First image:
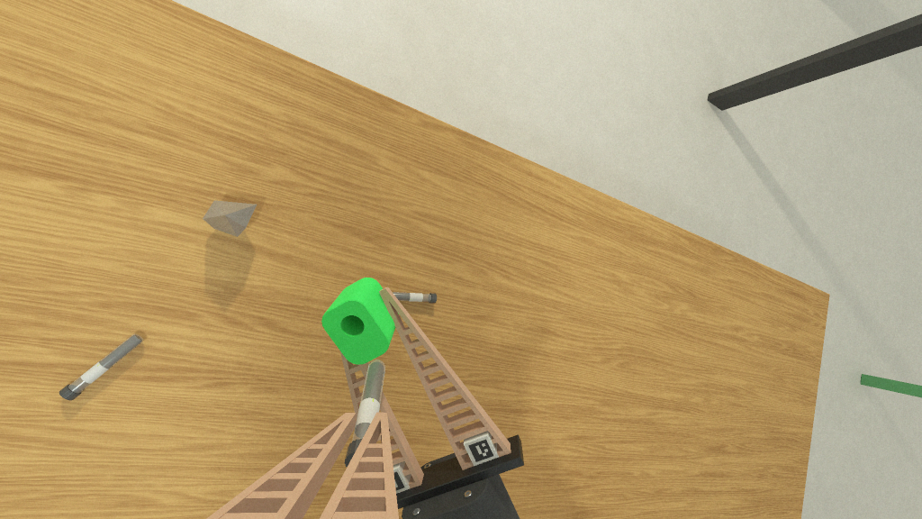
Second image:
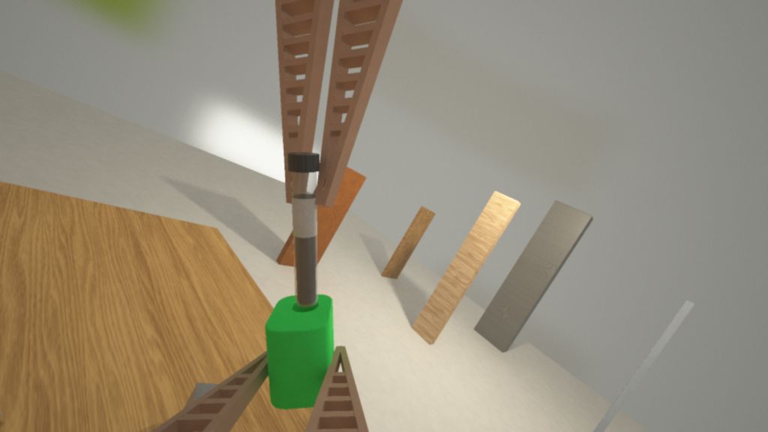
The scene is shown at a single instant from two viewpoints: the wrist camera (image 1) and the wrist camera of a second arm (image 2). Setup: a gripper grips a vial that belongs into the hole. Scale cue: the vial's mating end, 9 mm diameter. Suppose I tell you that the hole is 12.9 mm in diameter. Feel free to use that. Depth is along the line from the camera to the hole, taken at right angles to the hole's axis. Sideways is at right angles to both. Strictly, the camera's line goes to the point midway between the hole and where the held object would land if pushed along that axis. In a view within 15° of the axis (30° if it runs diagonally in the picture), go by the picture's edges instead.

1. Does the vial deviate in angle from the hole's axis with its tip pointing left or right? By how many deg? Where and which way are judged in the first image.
Left, 6.3 degrees

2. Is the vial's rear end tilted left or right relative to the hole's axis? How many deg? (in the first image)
Right, 6.3 degrees

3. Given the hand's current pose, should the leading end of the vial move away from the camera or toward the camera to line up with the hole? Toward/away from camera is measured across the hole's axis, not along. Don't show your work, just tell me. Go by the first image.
Toward

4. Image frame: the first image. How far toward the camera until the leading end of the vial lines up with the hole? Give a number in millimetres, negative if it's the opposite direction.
9

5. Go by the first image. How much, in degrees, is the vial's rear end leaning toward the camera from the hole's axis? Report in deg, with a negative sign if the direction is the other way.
-1.6
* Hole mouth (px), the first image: (352, 326)
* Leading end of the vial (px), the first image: (377, 366)
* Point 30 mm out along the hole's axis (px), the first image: (335, 354)
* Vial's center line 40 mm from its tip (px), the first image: (366, 422)
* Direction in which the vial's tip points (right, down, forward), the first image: [-0.09, -0.36, 0.93]
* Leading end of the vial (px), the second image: (306, 302)
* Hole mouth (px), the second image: (305, 306)
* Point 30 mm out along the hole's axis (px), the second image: (302, 246)
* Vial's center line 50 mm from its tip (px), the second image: (304, 181)
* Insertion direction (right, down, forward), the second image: [0.00, 0.99, 0.17]
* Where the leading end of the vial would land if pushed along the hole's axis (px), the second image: (308, 329)
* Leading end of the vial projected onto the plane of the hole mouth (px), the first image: (381, 354)
